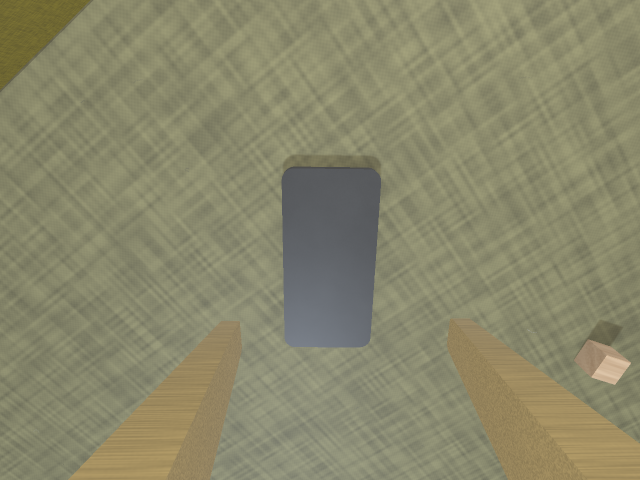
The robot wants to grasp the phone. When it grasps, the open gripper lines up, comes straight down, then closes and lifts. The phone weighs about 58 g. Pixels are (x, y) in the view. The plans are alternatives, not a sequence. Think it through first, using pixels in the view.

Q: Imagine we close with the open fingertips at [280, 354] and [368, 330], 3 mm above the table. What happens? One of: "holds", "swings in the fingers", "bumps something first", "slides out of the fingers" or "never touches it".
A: Way in: a finger hits the phone at [371, 327].
Answer: bumps something first

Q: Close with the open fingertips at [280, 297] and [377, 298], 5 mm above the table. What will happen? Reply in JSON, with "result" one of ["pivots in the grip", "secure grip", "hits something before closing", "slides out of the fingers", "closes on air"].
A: Way in: clear.
The fingers overlap it by 3 mm from their tips.
Width at the pads: 64 mm
Once gripped, the pads press on it head-on.
Weight: about 58 g
Center of mass: [329, 263], 27 mm horizontally from the middle of where it's gripped
The pads can hold that.
Answer: {"result": "secure grip"}
